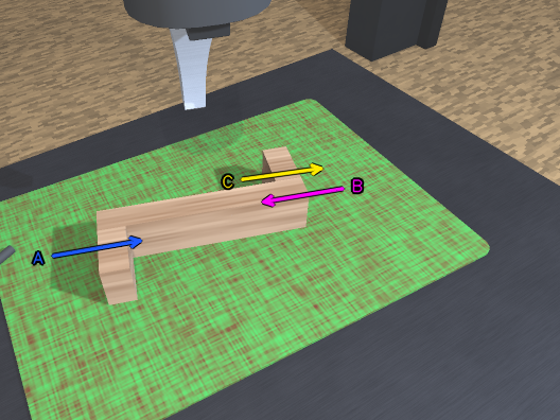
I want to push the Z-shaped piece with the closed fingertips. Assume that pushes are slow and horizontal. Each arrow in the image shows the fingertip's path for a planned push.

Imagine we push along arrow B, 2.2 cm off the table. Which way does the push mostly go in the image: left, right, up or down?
left

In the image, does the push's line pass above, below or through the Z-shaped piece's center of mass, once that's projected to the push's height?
Through it

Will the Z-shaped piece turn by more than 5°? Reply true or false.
false
